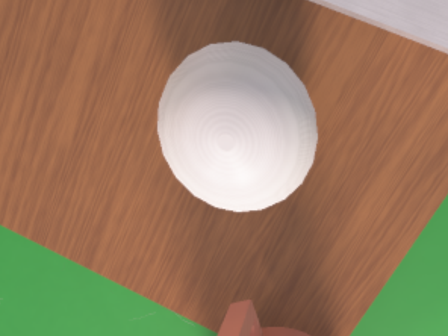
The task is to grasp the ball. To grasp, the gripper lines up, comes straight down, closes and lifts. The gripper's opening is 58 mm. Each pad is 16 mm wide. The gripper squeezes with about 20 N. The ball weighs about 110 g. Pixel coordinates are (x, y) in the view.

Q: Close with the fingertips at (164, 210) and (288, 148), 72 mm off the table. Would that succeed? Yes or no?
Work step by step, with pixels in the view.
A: Way in: clear.
Between the pads: nothing. They close 2 mm short of it.
Answer: No
